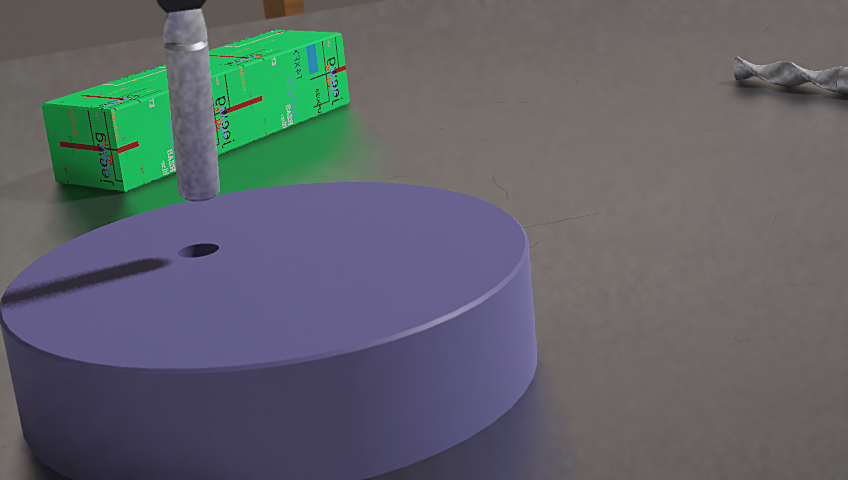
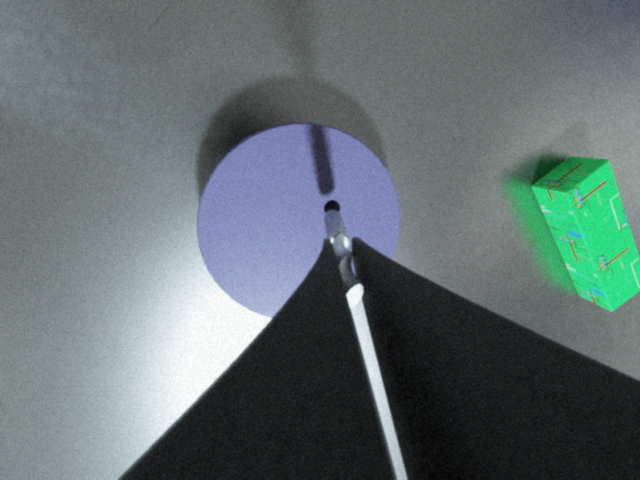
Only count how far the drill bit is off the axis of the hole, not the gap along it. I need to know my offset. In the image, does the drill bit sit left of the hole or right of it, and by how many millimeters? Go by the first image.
Right of it, 2 mm
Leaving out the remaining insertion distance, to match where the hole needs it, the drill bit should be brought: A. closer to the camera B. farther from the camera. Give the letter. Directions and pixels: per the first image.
B
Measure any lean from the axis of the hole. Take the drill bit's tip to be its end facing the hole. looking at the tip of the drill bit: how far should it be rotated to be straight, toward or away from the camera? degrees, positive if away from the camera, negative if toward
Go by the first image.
-9°
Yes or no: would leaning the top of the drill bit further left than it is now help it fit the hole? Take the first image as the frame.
yes
